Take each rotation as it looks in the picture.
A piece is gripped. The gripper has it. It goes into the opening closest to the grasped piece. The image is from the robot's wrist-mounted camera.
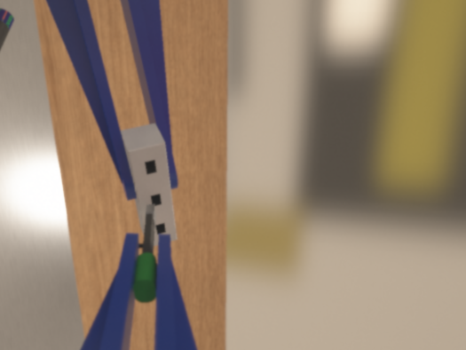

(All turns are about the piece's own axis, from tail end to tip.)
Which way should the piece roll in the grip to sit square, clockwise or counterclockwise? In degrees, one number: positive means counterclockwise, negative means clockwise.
-9.0
